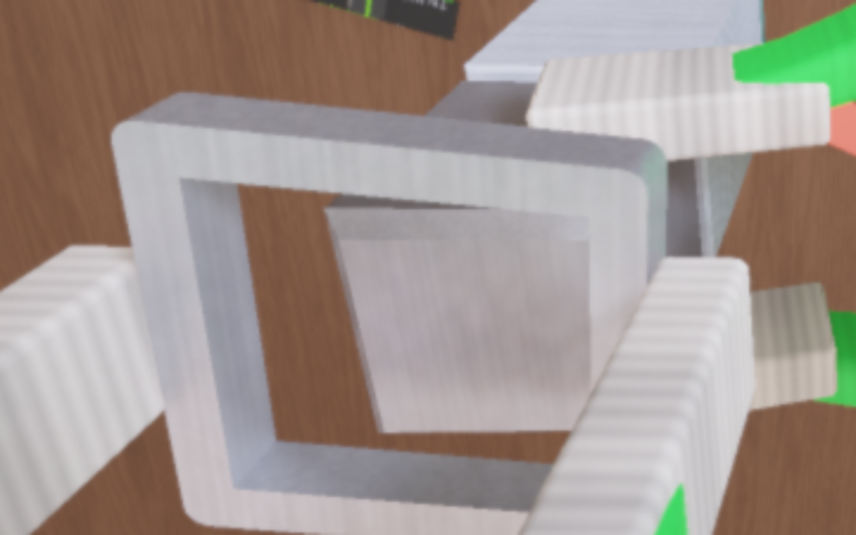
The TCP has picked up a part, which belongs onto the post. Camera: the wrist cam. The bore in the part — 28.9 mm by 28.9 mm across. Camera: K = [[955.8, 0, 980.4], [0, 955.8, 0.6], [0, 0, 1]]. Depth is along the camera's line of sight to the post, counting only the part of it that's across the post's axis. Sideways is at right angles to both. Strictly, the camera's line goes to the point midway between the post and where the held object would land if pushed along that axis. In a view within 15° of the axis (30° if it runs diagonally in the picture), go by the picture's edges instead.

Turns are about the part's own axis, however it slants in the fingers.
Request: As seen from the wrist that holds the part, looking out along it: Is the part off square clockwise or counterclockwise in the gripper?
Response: clockwise
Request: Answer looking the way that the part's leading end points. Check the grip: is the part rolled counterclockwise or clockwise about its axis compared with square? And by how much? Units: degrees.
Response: clockwise, 5°
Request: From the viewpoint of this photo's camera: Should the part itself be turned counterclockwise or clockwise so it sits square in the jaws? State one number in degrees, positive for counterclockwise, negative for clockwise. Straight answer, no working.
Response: 5
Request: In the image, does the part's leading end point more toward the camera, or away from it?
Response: away
